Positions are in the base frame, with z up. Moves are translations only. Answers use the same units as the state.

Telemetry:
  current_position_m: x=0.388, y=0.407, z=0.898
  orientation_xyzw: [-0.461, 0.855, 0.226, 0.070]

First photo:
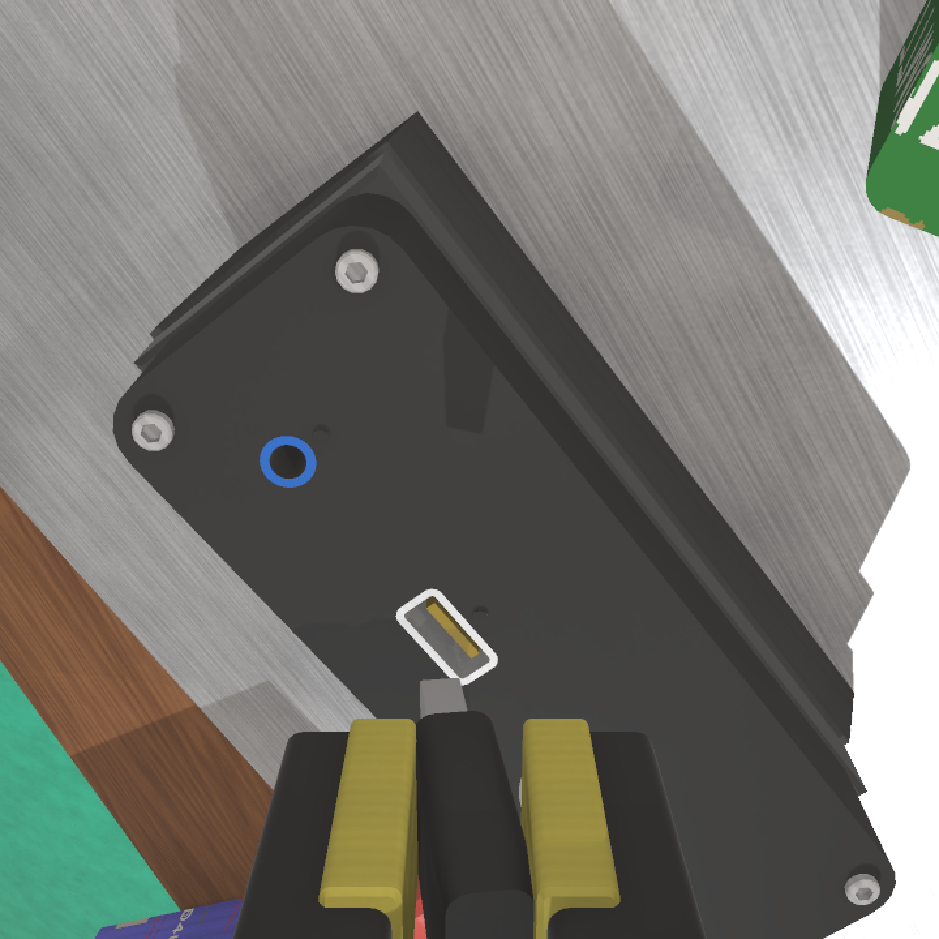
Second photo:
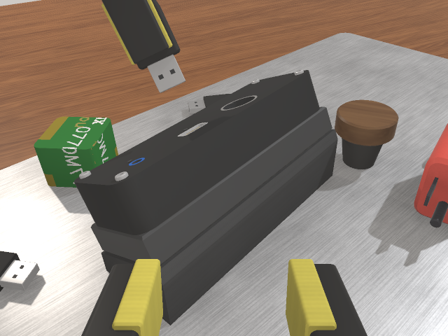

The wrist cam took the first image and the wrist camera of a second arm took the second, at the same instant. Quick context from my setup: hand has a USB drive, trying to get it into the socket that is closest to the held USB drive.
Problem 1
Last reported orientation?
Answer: [-0.461, 0.855, 0.226, 0.070]
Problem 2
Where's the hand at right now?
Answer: x=0.388, y=0.407, z=0.898
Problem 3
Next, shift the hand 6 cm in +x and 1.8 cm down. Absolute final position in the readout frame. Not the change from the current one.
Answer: x=0.448, y=0.407, z=0.880
